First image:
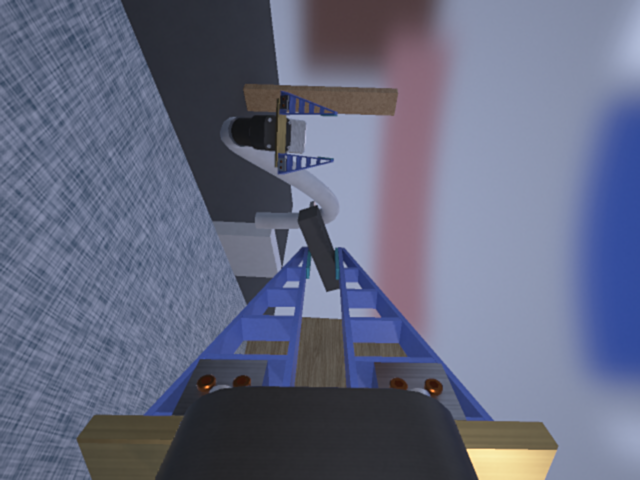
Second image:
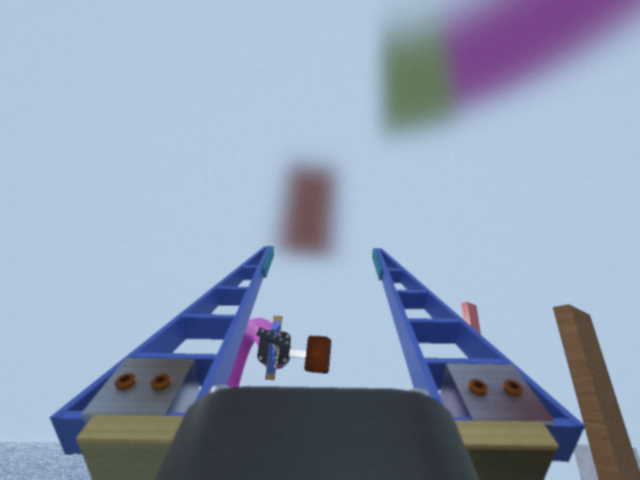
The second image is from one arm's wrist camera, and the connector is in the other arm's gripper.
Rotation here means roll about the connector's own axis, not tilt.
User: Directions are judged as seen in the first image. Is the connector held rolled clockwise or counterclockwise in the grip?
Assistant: Counterclockwise

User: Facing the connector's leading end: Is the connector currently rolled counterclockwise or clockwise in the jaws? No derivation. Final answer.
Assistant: Clockwise
